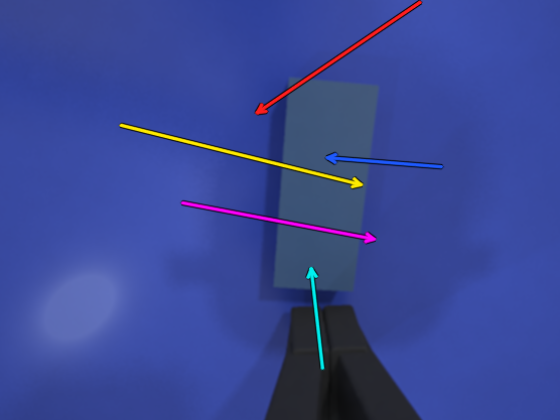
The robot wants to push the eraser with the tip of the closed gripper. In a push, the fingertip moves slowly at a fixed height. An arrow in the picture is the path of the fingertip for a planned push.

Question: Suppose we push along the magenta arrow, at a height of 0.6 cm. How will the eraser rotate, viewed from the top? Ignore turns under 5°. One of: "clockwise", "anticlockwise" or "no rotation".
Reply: anticlockwise
